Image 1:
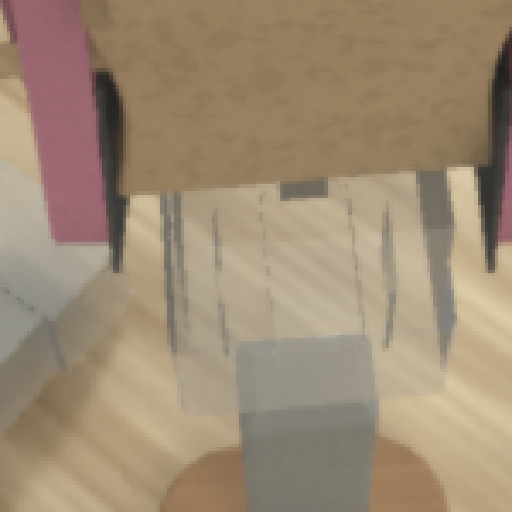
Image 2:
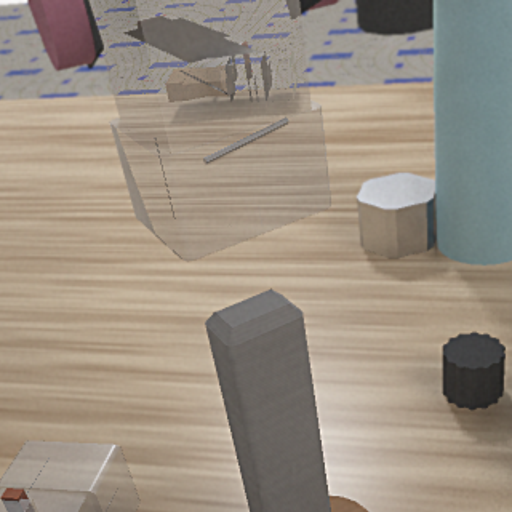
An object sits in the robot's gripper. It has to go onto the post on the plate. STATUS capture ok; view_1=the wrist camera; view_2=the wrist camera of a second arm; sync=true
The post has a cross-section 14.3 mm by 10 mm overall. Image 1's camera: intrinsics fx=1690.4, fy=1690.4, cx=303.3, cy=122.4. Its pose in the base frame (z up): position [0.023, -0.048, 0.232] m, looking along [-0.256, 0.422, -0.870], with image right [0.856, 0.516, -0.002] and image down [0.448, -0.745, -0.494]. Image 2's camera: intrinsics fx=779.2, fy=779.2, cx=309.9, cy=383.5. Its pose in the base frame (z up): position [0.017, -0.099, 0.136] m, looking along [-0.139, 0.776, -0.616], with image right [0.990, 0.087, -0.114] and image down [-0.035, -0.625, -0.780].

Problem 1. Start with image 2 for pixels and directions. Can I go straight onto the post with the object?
Yes. It's lined up and straight, so slide it straight on.

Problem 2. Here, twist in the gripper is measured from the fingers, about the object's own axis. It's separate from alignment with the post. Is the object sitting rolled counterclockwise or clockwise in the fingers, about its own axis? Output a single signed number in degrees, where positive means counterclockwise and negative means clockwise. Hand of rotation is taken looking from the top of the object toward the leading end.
+5
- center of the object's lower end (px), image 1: [303, 306]
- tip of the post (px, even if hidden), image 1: [305, 375]
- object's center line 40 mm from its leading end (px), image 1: [304, 85]
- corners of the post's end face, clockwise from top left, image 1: [250, 350], [355, 340], [362, 400], [255, 410]
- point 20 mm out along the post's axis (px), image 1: [305, 295]
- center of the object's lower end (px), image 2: [231, 212]
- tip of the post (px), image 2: [251, 307]
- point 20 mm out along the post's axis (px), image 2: [229, 192]
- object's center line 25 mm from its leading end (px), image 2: [198, 34]
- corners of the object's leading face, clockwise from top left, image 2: [133, 216], [269, 168], [335, 207], [185, 264]
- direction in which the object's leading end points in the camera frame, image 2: [0.11, 0.78, 0.61]
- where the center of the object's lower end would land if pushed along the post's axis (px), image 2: [250, 307]
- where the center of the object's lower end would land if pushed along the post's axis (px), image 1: [304, 372]

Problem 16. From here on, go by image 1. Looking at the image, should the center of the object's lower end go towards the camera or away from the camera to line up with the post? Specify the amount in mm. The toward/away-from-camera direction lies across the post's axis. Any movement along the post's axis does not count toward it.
0 mm
